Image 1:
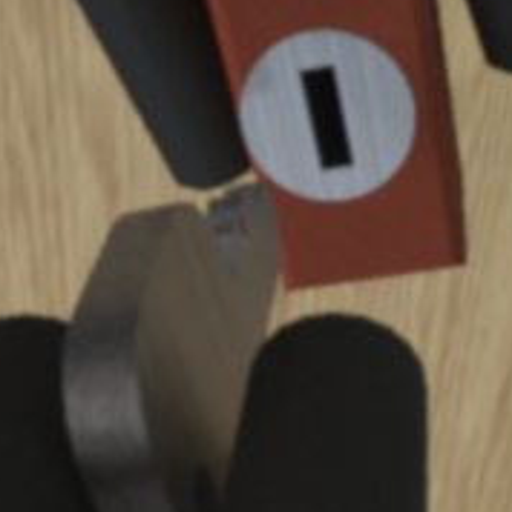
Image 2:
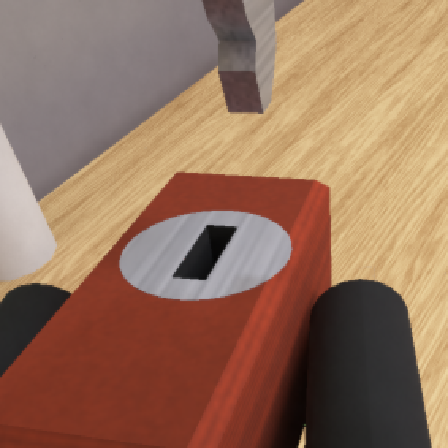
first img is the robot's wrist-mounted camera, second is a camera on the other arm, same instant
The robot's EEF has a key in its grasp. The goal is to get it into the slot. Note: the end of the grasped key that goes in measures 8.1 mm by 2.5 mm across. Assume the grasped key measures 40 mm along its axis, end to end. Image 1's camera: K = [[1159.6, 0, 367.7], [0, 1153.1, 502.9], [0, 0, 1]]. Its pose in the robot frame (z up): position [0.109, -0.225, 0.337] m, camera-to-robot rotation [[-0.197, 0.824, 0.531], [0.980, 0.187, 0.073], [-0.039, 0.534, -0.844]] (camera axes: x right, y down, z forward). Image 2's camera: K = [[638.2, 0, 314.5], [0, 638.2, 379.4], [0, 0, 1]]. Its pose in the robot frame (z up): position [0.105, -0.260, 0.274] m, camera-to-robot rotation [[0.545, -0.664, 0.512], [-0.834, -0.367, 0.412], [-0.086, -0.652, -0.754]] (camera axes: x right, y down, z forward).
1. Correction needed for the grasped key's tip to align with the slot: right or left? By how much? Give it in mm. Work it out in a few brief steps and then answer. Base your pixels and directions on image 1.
Tip at (255, 197), slot at (327, 119)
Gap along the axis ≈ 11.6 mm
Pushed straight in, it lands at (271, 135)
Its miss has a component of 51.5 px left
Scale that way ≈ 12.4 px/mm
Offset = 51.5 / 12.4 = 4.2 mm
Answer: 4.2 mm right

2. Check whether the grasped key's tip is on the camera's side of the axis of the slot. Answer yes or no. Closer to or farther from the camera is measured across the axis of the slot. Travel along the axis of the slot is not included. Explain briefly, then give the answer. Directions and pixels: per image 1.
Image 1: tip at (255, 197), slot at (327, 119)
Image 2: tip at (250, 106), slot at (206, 251)
Let g be the gap along the axis, d the offset away from image 1's camera, and s the offset to the right in image 1
s ≈ -4.2 mm
In image 1 it looks 6.4 mm out along the axis: 0.38 g + 0.93 d + 0.05 s = 6.4
In image 2 it looks 9.3 mm out along the axis: 0.87 g + 0.33 d + 0.37 s = 9.3
Solving: g = 11.6 mm, d = 2.4 mm
Answer: No

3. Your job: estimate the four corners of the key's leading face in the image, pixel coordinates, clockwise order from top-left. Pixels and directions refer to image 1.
(234, 185), (266, 179), (275, 209), (244, 215)

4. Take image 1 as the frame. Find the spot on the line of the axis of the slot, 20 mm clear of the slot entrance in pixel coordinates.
(307, 233)

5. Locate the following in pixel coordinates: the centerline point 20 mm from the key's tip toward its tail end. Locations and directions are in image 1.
(217, 341)

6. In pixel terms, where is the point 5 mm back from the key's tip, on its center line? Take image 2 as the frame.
(242, 27)

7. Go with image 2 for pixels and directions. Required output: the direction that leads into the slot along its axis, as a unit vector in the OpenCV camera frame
[0.03, 0.74, 0.67]

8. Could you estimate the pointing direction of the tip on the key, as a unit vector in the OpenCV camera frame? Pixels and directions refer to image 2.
[0.03, 0.74, 0.67]

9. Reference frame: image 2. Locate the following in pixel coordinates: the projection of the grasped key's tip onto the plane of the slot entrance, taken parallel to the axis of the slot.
(264, 252)

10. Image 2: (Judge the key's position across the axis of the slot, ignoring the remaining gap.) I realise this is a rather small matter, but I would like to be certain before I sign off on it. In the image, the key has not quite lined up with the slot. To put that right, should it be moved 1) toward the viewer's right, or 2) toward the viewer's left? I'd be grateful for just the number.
2
